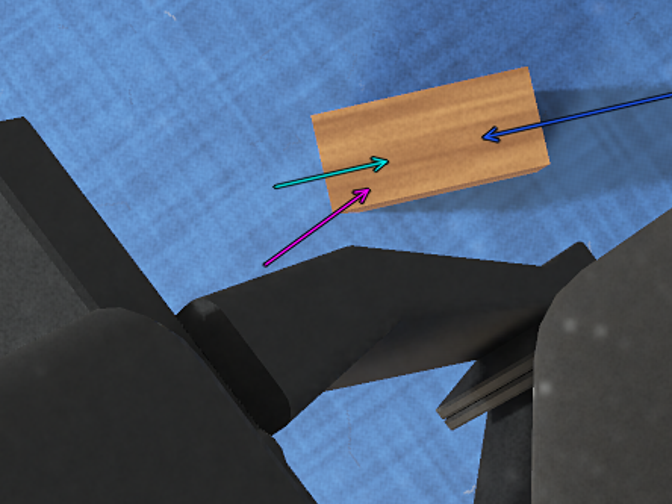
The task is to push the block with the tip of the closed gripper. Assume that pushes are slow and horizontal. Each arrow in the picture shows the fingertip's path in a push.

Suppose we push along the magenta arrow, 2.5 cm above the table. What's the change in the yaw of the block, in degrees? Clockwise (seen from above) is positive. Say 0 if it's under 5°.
0
